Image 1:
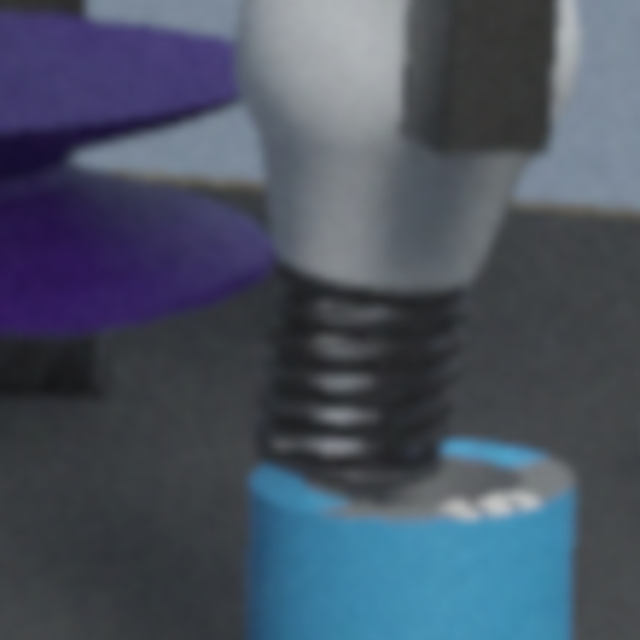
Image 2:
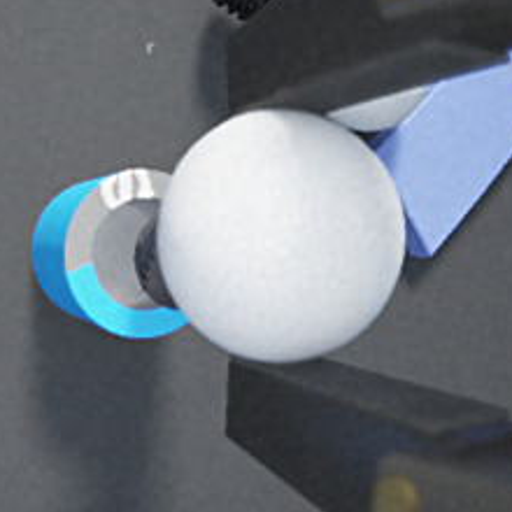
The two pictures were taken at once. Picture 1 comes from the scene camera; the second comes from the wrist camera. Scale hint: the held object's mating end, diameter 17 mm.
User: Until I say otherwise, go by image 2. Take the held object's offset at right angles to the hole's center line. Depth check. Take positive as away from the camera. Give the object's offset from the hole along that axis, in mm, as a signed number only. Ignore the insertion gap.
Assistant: +5.6
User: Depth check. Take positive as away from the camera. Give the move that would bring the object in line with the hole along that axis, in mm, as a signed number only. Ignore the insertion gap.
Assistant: -5.6
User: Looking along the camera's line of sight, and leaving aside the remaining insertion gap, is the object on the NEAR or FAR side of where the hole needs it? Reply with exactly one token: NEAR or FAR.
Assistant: FAR
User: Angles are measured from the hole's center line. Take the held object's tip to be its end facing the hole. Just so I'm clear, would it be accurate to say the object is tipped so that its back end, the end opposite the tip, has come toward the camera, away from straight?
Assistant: Yes
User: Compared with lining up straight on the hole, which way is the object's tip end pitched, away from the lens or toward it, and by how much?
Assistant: Away from the lens, 6°
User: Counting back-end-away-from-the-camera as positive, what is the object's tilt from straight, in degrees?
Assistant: -6 degrees
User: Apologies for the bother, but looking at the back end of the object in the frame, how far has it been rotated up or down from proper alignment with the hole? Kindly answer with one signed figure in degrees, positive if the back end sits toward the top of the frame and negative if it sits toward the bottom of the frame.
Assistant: +6°
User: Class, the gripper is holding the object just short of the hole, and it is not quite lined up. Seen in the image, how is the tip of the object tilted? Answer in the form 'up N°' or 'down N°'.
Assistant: down 6°
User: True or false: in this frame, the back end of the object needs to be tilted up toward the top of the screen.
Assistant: False
